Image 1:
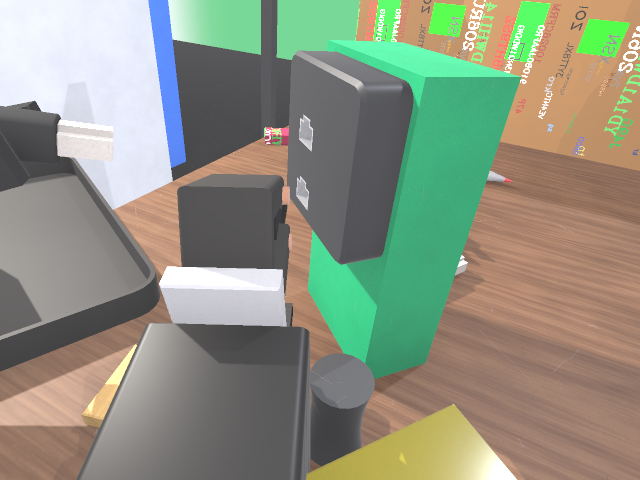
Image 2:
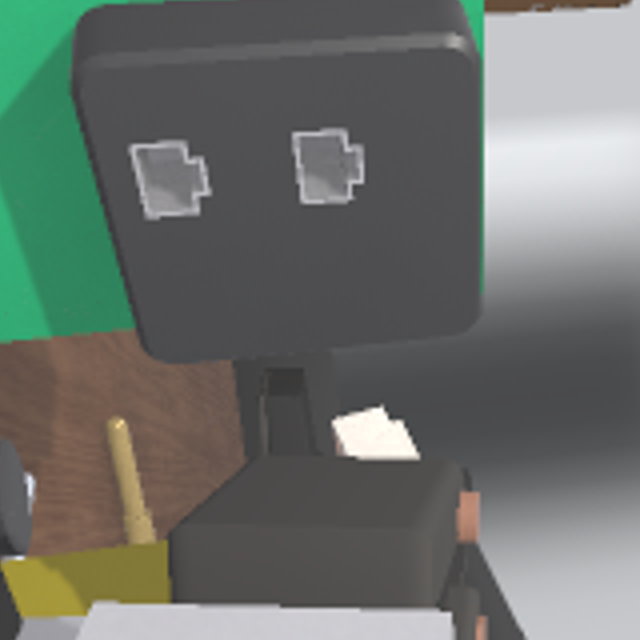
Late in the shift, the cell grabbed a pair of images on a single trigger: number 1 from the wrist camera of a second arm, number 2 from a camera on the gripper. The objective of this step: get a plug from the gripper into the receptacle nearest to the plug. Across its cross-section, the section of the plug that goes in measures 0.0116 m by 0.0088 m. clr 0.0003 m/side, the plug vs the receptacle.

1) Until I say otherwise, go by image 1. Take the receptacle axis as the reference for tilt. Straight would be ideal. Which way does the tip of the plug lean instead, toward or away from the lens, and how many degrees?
Away from the lens, 4°
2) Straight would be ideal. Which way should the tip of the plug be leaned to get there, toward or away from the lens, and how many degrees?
Toward the lens, 4°
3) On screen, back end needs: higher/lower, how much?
Lower, 11°
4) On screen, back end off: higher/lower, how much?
Higher, 11°
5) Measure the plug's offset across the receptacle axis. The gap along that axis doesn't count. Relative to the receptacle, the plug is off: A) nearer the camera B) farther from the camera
B
